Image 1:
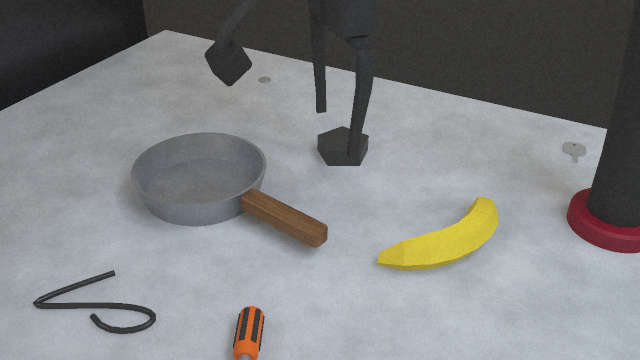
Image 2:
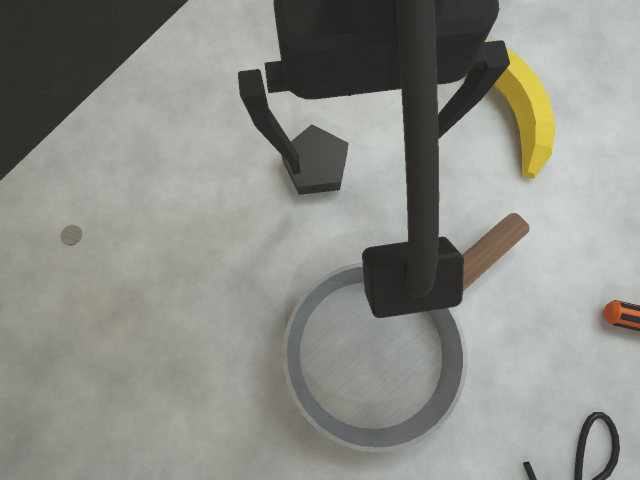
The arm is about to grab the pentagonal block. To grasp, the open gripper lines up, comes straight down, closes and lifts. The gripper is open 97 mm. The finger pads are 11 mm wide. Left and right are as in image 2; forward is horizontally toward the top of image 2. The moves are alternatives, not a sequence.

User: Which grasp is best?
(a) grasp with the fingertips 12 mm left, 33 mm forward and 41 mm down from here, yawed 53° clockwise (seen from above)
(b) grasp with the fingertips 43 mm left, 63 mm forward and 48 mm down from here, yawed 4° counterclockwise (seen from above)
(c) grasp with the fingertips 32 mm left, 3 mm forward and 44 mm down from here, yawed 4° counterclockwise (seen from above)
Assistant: (c)

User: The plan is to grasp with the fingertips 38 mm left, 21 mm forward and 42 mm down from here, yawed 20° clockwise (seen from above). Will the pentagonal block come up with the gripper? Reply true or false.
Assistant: true

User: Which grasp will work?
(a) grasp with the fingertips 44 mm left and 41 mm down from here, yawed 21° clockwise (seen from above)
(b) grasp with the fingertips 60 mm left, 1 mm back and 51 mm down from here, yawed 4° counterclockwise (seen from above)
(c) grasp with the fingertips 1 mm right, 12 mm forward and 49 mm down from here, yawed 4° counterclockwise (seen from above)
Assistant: (a)

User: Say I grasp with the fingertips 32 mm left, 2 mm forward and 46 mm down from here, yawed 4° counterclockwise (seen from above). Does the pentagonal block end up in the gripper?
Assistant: Yes.

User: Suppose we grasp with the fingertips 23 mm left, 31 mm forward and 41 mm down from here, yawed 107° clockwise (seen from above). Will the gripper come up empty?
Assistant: No

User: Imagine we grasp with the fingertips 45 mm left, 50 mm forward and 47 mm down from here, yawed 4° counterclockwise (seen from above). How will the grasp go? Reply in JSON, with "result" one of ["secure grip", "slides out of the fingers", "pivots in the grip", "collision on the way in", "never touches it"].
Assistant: {"result": "slides out of the fingers"}

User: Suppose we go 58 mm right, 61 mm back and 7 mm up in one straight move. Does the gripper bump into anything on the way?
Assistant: No.

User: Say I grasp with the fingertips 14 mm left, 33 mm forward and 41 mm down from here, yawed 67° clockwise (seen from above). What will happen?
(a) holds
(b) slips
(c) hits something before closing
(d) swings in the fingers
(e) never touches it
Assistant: b

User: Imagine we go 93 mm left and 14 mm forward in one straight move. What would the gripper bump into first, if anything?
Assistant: Nothing

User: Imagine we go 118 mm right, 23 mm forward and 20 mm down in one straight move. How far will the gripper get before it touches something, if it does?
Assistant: All the way

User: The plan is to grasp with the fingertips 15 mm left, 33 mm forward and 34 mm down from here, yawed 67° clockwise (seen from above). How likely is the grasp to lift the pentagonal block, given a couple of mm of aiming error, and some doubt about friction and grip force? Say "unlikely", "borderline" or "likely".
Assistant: unlikely
